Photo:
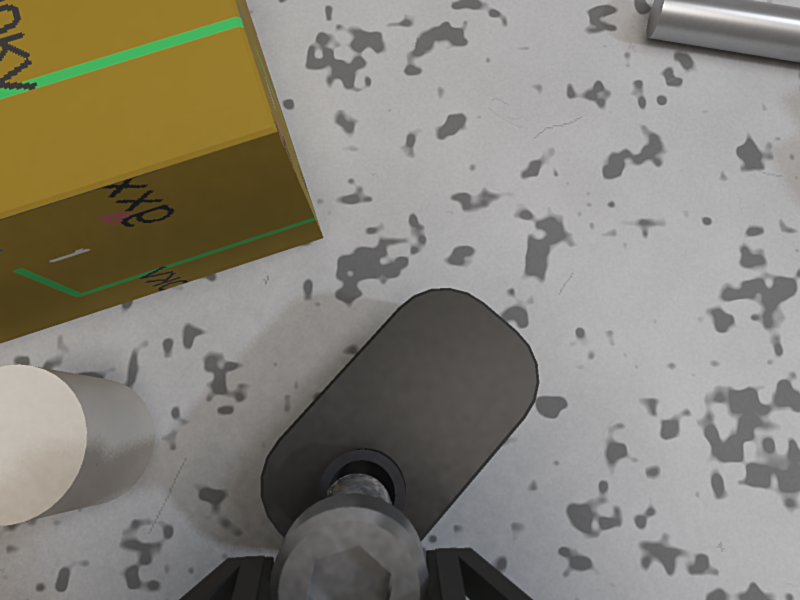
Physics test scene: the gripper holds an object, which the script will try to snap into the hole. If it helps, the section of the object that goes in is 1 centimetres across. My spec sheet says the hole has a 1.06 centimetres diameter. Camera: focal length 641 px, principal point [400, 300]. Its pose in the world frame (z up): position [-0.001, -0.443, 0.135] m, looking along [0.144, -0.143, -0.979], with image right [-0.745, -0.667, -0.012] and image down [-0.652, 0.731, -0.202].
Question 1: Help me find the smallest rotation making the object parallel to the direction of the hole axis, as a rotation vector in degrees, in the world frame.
[4, 8, 0]

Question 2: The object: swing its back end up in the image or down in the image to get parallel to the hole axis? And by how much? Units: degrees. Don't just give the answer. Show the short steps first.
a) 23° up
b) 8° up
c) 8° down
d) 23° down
Tip at [357, 507]
30 mm back along its center line: [349, 589]
If it were straight, that would be at [333, 542]
The difference has a component of 47.8 px down in the image
At about 10.97 px/mm, that's 47.8 / 10.97 = 4.4 mm
Its back end leans asin(4.4 / 30) = 8° that way, so its tip points up in the image
Answer: b

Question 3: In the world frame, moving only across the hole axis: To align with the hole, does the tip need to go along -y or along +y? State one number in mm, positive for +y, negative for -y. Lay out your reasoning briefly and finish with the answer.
Move right ≈ 0.0 mm, along [-0.74, -0.67, 0.00]
Move down in the image ≈ -0.8 mm, along [-0.67, 0.74, 0.00]
y: 0.0 × -0.67 + -0.8 × 0.74 = -0.6 mm
Answer: -0.6

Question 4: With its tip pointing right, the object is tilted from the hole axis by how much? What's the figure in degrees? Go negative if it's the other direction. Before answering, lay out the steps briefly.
Tip at [357, 507]
30 mm back along its center line: [349, 589]
If it were straight, that would be at [333, 542]
The difference has a component of 16.9 px right
At about 10.3 px/mm, that's 16.9 / 10.3 = 1.6 mm
Its back end leans asin(1.6 / 30) = 3° that way, so its tip points left
Answer: -3

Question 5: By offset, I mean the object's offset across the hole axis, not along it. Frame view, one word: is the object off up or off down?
down

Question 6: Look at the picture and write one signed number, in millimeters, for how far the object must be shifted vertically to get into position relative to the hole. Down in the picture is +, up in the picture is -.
-0.8 mm

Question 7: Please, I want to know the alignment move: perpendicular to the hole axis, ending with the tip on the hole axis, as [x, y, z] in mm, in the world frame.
[0.6, -0.6, 0.0]

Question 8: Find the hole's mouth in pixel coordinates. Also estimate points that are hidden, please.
[361, 494]

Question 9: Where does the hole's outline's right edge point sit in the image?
[395, 494]

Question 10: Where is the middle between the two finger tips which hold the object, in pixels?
[351, 567]

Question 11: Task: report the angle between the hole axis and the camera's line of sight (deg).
7°

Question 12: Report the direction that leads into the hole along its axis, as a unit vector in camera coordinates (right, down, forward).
[0.01, 0.20, 0.98]

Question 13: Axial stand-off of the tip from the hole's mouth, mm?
Can't tell exactly when looking along the axis: probably 1 to 13 mm. A side view would help.

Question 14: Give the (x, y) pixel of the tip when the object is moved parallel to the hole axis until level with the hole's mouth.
[361, 500]
